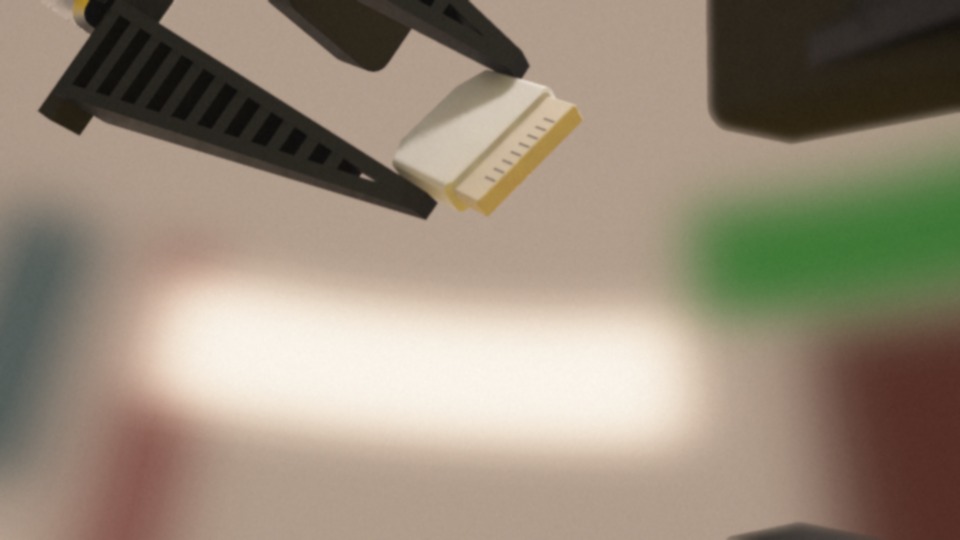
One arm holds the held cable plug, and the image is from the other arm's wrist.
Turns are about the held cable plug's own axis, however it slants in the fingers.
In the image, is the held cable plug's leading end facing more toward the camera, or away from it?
Toward
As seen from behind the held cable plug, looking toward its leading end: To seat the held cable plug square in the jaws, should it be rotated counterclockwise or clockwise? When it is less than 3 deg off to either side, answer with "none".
Clockwise
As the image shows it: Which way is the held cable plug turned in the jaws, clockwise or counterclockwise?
Clockwise
